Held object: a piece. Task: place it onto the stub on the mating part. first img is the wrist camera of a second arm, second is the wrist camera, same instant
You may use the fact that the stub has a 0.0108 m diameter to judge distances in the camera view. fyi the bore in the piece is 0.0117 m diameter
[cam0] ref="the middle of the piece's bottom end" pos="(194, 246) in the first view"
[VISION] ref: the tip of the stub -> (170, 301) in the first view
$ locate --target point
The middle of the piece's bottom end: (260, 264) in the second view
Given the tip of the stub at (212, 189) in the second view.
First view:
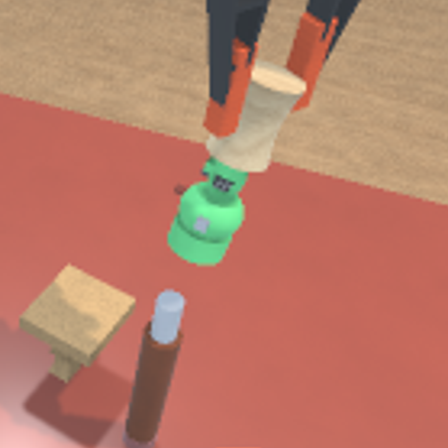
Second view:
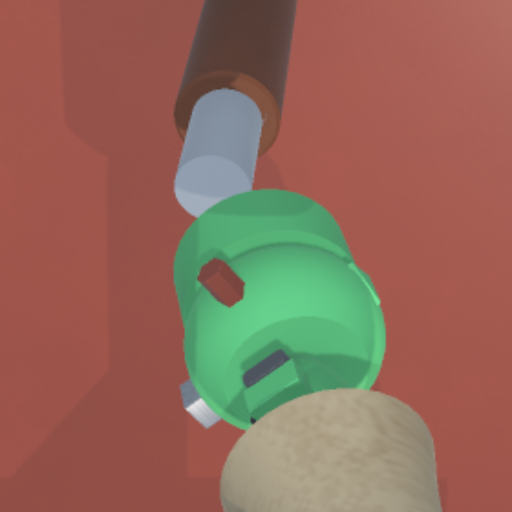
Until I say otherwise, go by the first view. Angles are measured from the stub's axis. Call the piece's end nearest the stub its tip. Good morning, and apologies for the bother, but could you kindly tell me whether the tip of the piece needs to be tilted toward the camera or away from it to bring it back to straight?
Away
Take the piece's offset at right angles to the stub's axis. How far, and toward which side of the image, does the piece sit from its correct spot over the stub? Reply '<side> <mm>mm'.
right 3.9mm
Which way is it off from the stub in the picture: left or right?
Right
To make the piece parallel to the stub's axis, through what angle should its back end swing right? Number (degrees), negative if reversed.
-9
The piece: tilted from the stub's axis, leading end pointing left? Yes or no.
yes
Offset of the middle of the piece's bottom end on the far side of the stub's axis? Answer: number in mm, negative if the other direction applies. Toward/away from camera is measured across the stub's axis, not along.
8.4
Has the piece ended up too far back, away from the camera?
Yes
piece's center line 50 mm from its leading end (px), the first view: (249, 127)
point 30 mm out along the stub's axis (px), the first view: (183, 246)
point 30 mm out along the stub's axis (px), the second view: (186, 315)
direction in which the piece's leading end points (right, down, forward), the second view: [-0.25, -0.54, 0.81]
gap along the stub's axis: 23.3 mm
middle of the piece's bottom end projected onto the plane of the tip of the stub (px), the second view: (273, 170)
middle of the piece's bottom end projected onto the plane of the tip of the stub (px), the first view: (184, 288)
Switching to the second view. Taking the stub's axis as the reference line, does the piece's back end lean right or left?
right
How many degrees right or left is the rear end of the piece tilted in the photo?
14° right.
